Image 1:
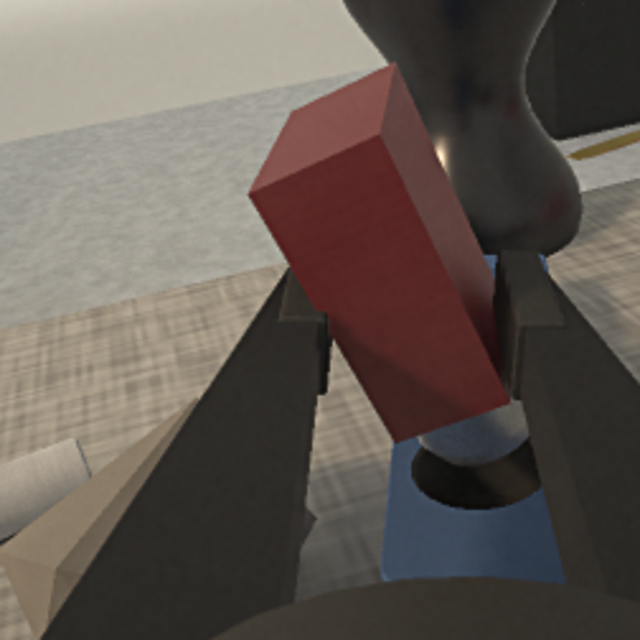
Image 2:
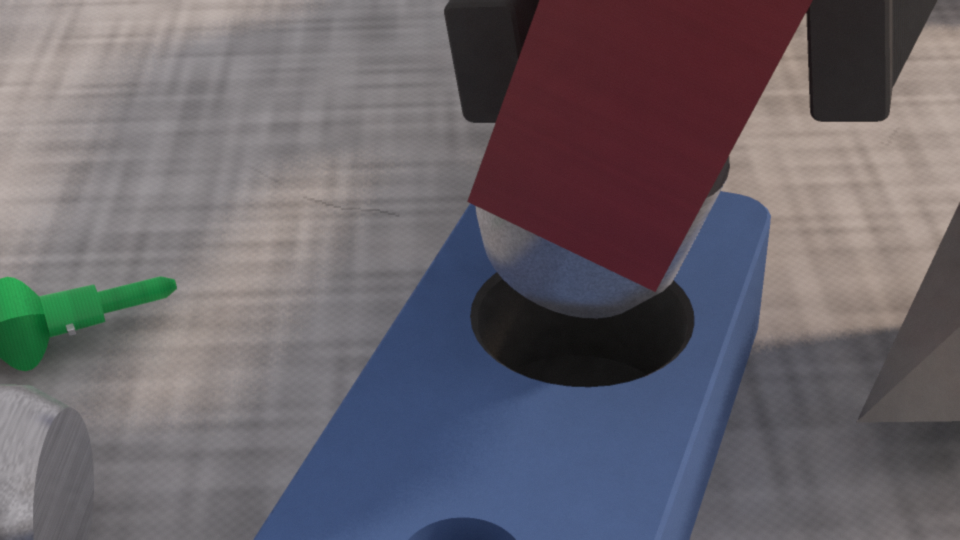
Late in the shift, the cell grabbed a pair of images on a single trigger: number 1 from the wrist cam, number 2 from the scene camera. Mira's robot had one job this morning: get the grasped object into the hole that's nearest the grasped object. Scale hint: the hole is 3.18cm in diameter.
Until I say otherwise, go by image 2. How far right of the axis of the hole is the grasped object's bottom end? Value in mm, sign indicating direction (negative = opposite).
-2.6
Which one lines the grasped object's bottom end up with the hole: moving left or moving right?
right
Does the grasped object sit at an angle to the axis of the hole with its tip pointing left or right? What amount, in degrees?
left, 18 deg
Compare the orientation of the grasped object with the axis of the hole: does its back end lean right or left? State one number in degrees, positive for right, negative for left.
18
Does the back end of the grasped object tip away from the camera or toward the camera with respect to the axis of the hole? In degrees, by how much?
toward, 4 deg
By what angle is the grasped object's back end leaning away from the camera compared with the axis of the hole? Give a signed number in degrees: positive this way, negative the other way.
-4
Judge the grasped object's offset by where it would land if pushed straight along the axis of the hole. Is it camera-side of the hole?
No.
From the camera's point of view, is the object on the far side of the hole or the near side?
The far side
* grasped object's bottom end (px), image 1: (487, 429)
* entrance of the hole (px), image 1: (479, 464)
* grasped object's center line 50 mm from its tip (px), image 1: (398, 255)
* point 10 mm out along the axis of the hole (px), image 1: (476, 430)
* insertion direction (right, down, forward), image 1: [0.14, 0.90, 0.41]
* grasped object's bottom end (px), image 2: (565, 256)
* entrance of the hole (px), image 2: (581, 314)
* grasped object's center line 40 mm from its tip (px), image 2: (665, 34)
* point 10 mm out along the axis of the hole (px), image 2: (583, 260)
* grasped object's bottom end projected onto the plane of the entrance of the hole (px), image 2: (564, 311)
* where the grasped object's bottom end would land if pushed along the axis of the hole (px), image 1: (490, 464)
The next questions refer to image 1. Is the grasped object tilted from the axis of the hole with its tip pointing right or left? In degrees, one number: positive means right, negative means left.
19
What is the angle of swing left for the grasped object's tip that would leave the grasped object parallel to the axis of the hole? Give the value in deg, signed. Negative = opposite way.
19
